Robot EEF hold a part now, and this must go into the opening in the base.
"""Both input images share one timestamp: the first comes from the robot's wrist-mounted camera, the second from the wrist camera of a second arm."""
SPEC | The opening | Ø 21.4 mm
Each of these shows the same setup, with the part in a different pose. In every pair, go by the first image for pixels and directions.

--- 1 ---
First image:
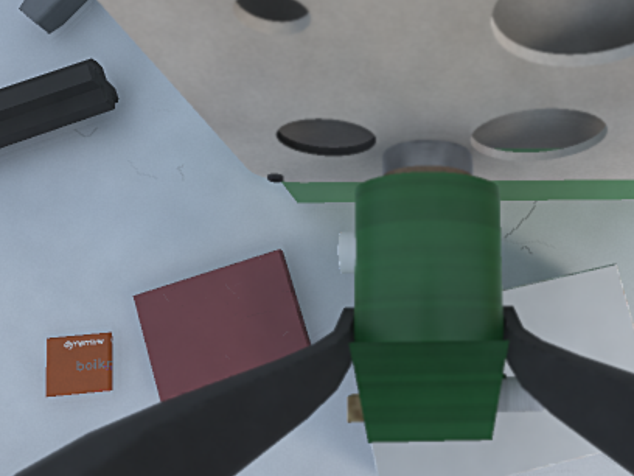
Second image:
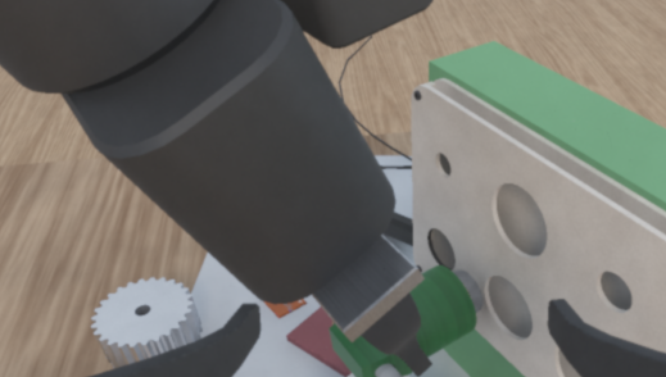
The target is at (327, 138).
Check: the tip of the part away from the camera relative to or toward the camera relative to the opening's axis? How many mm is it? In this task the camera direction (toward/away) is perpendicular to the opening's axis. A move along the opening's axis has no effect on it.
away, 6.8 mm
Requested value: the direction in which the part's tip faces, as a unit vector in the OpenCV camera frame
[-0.02, -0.99, 0.13]

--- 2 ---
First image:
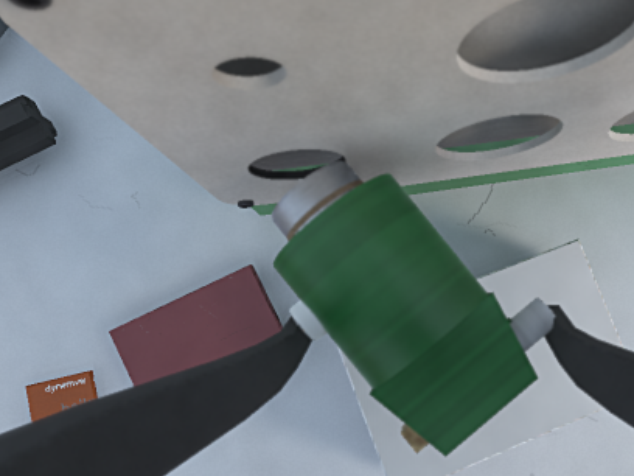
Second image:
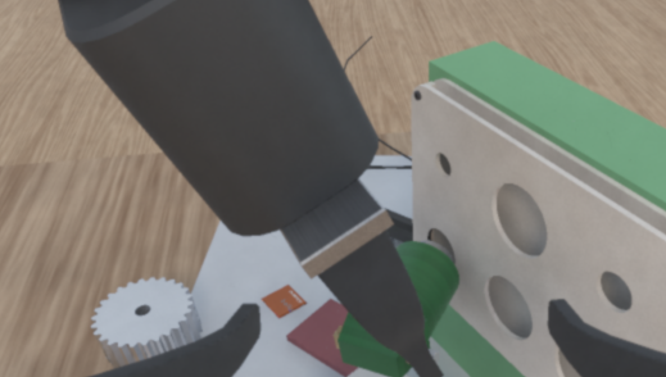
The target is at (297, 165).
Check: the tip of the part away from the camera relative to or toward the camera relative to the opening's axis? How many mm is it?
away, 0.8 mm
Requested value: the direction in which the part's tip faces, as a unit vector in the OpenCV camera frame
[-0.63, -0.78, 0.00]

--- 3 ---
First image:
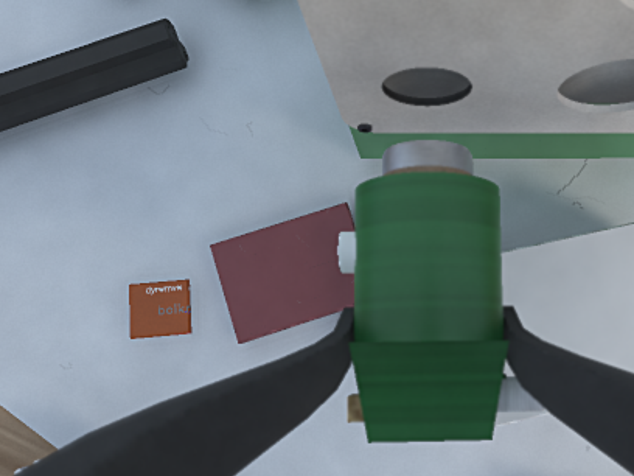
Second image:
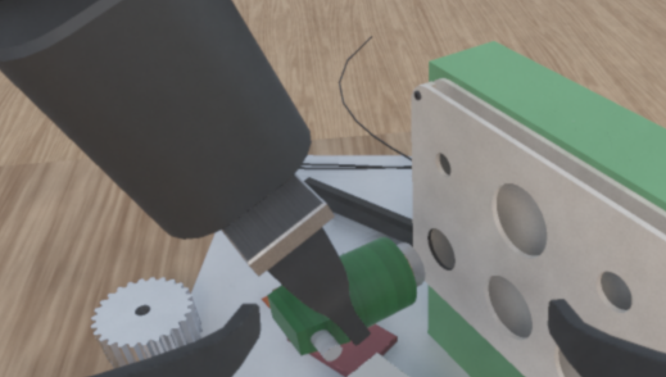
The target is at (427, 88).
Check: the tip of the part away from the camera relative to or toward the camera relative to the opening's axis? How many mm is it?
0.0 mm
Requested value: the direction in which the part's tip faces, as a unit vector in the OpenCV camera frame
[-0.02, -0.99, 0.13]

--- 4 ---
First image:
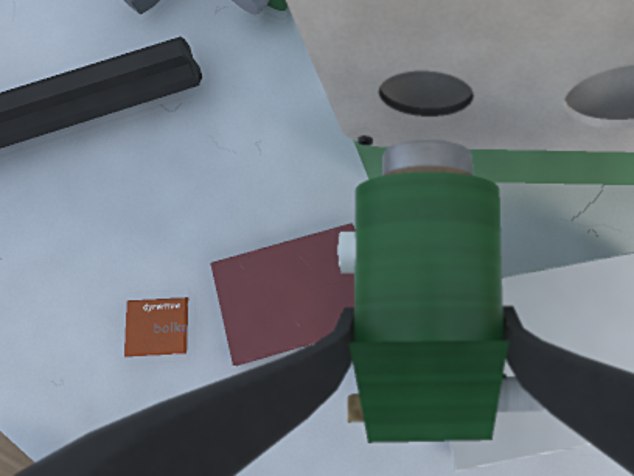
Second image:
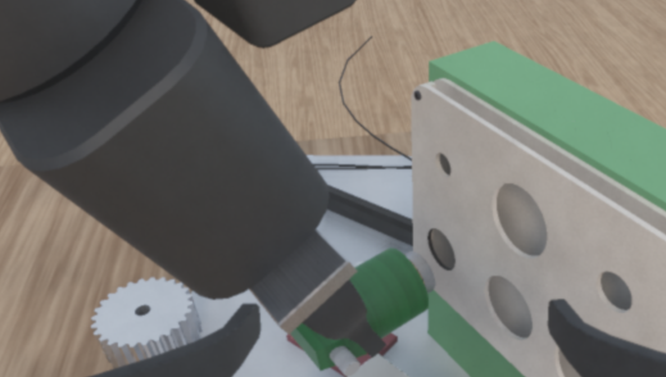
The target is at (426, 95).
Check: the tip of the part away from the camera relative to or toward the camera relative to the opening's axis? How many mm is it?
away, 7.0 mm
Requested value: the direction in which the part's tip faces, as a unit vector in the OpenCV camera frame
[-0.02, -0.99, 0.13]
